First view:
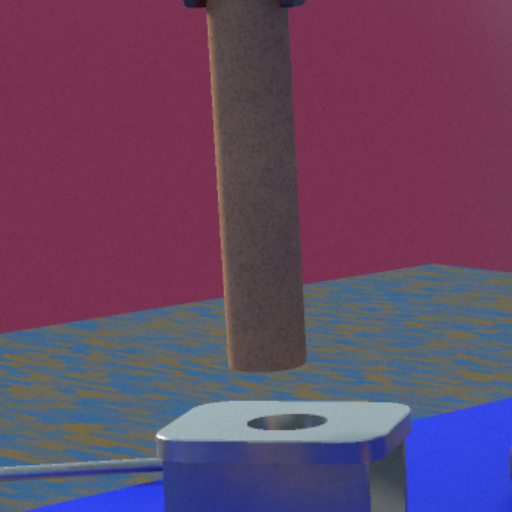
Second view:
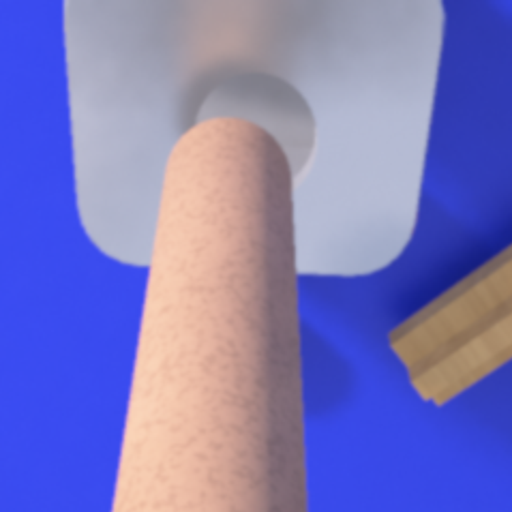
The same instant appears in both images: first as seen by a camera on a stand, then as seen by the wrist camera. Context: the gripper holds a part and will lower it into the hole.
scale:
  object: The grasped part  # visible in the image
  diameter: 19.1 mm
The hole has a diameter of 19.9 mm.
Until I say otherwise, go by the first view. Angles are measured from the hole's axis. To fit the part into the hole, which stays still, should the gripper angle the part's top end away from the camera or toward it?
Angle the top end 4 degrees away from the camera.

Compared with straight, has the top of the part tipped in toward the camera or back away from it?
It has tipped 4 degrees in toward the camera.

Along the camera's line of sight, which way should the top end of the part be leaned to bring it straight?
Away from the camera

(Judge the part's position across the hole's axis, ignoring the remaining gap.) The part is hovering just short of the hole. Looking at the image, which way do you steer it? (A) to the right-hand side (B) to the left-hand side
A

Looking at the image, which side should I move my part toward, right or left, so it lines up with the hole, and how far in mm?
Right, 4.2 mm
